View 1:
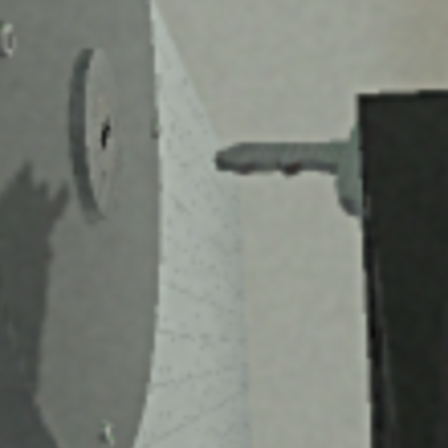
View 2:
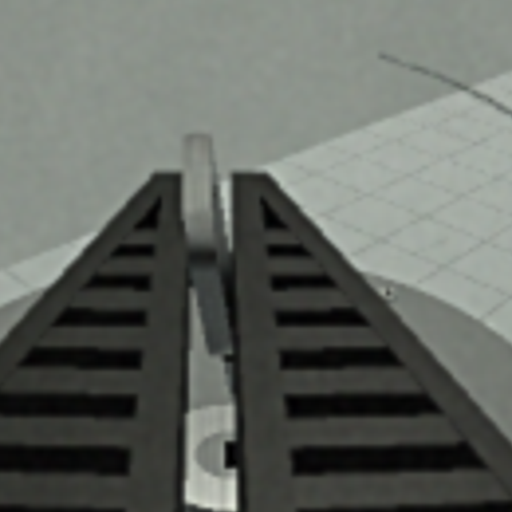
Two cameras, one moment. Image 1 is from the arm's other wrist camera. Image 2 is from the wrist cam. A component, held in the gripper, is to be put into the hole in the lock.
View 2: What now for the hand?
Tilt the component's tail end 7° right and 16° to the far side, pivoting on its tip. Move the component 0.8 mm left and 7.9 mm to the far side. Then push it straight in.
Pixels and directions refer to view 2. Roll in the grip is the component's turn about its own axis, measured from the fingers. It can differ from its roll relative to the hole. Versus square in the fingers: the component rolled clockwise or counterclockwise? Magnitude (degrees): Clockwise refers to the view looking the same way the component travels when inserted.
Hard to tell from this view: probably between 32° clockwise and 6° counterclockwise. I'd look again from closer, or from another side.
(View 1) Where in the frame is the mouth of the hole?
(104, 133)
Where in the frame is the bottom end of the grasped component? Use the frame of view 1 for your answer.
(217, 160)
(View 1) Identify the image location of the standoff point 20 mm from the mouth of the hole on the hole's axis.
(233, 126)
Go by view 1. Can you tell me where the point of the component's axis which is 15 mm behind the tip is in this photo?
(315, 160)
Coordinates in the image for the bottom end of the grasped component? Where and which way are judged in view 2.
(238, 396)
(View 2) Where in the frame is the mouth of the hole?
(232, 454)
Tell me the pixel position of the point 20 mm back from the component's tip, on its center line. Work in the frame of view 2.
(220, 302)
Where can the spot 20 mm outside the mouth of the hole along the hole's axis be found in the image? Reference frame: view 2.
(233, 352)
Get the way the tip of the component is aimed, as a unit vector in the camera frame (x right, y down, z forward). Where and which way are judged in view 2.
[0.13, 0.72, 0.68]
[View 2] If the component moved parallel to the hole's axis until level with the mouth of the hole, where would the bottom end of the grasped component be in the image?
(236, 487)
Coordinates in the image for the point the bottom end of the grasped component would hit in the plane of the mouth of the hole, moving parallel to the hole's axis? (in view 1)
(97, 166)
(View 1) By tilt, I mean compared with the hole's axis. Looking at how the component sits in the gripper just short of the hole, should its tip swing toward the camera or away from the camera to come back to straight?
Its tip should swing 17° toward the camera.
